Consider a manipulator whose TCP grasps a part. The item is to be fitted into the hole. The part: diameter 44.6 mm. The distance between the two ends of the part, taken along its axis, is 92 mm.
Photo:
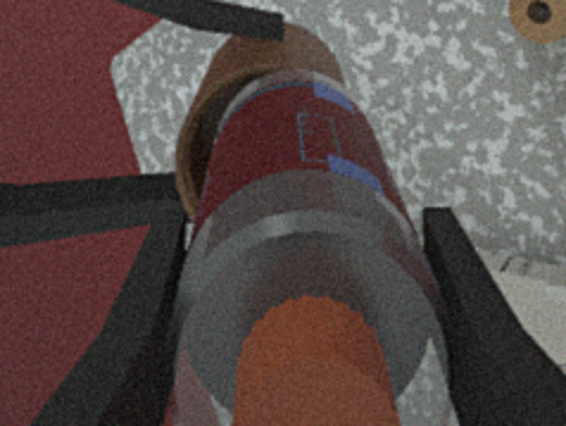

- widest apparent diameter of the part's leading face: 150 px
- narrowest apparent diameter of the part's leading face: 143 px
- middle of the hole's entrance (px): (270,163)
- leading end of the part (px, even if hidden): (295,148)

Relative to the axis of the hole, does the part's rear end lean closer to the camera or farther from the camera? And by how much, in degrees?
0°

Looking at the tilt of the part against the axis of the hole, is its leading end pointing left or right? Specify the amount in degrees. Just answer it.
left, 1°

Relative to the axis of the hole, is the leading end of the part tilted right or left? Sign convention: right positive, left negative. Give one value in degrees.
-1
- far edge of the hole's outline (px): (269,249)

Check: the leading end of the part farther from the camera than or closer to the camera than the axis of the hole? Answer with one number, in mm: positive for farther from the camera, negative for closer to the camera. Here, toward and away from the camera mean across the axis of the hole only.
-4.1

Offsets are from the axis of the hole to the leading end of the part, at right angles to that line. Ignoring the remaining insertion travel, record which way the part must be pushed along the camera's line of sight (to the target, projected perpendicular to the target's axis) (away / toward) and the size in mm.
Away, 4.1 mm
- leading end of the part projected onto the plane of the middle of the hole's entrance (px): (294,148)
